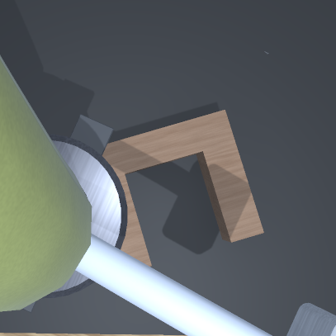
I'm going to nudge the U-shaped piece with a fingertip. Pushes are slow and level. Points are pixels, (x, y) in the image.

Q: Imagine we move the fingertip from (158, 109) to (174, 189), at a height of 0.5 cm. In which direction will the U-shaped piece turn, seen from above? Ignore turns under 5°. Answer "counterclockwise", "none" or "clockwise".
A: clockwise
